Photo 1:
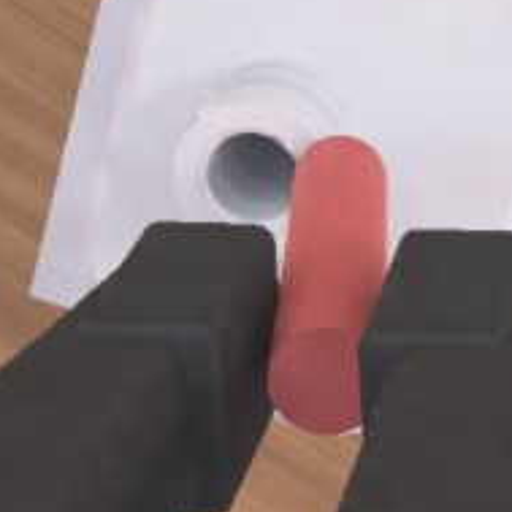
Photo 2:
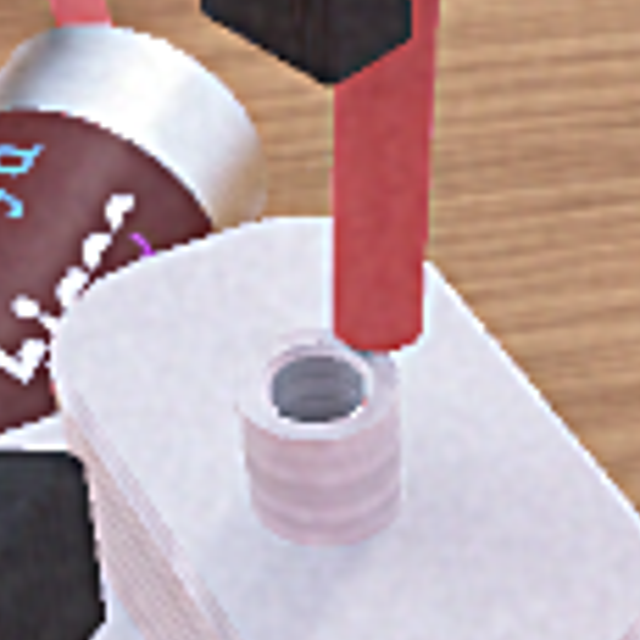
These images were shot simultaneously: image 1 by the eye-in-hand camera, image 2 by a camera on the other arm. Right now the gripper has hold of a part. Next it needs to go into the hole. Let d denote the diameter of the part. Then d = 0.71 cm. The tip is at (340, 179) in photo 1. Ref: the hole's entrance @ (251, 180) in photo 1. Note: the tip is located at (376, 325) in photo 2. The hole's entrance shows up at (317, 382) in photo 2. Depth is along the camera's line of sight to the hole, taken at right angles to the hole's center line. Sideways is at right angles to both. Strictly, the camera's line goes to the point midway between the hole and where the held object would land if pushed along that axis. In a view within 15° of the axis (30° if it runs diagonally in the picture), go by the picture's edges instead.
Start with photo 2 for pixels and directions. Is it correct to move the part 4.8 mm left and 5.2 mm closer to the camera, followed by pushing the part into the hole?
Not yet. Tilt the part's back end 5° left and 7° closer to the camera, pivoting on its tip. Then make that move, and push it straight in.
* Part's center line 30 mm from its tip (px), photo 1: (330, 324)
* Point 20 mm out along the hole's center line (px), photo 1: (190, 280)
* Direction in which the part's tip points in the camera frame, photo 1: [-0.13, -0.41, 0.90]
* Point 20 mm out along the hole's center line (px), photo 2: (296, 173)
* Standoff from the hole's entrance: 0.7 mm
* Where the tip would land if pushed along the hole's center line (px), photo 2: (376, 332)
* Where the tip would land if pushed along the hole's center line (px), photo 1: (342, 175)
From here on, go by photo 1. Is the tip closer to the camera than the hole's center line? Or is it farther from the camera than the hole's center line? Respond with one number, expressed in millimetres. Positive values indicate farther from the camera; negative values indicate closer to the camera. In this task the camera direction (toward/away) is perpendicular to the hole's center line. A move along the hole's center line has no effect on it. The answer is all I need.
-4.0
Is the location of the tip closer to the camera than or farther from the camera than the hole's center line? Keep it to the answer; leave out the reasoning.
Closer
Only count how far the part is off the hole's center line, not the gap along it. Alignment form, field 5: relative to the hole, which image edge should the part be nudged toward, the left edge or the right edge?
Left edge
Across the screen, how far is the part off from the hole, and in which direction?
5.9 mm to the right
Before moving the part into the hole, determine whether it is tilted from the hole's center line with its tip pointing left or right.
Left
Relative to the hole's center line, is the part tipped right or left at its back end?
Right
